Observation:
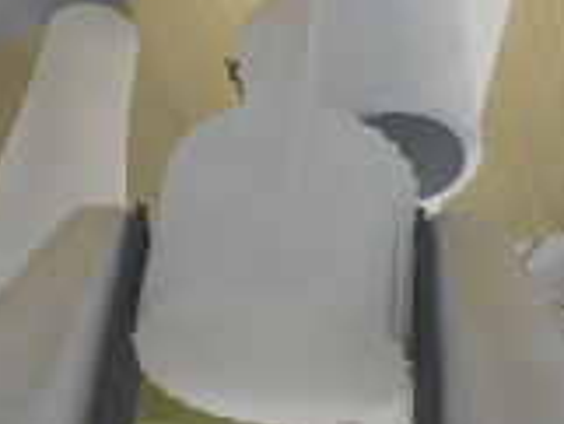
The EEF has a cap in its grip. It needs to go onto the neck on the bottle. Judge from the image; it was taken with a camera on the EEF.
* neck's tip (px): [394, 160]
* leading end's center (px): [292, 187]
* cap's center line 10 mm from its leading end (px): [278, 298]
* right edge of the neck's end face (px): [480, 161]
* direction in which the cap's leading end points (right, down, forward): [0.09, -0.81, 0.58]
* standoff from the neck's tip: 2.0 mm
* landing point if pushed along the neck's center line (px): [293, 167]

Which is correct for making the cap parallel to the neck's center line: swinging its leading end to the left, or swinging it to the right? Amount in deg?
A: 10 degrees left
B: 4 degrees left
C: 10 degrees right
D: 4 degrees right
B

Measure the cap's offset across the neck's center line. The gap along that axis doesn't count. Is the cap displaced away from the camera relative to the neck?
Yes

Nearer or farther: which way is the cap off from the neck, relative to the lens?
Farther
